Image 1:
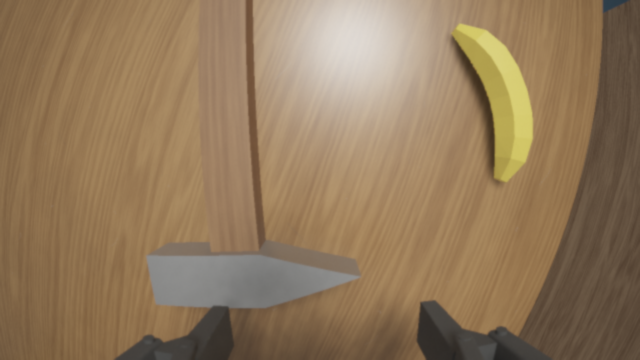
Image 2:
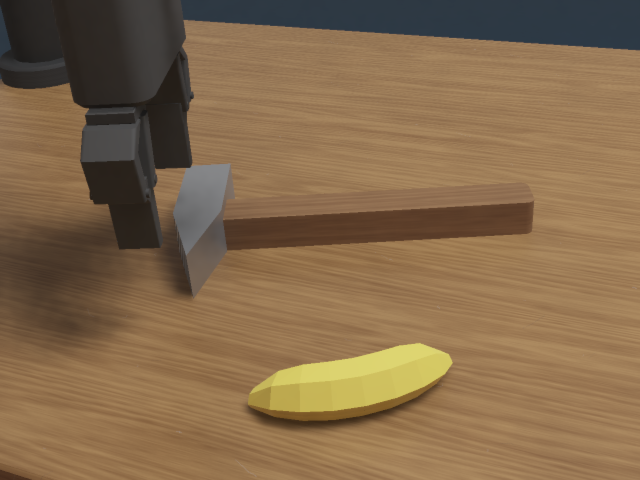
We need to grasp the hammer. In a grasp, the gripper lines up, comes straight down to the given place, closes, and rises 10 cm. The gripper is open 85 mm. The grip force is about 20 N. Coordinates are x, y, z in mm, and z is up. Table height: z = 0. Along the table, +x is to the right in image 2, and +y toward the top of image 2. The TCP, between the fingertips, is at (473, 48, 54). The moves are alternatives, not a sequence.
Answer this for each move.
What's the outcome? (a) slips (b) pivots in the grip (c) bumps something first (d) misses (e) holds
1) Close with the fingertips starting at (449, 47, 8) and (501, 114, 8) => c
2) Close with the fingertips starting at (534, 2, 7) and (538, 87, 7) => c
